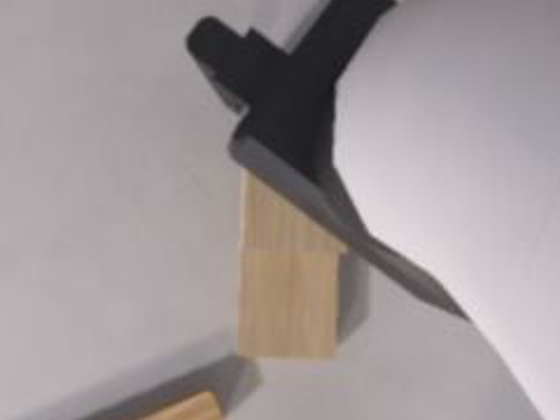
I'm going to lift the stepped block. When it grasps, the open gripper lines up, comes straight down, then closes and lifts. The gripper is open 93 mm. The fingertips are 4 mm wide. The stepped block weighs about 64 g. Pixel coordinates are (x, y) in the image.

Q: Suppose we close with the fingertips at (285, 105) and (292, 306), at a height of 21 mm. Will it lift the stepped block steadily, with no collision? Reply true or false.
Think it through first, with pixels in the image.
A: Way in: clear.
The fingers overlap it by 19 mm from their tips.
Width at the pads: 39 mm
Once gripped, the pads press on it head-on.
Weight: about 64 g
Center of mass: (289, 238), 14 mm horizontally from the middle of where it's gripped
The pads can hold that.
Answer: true
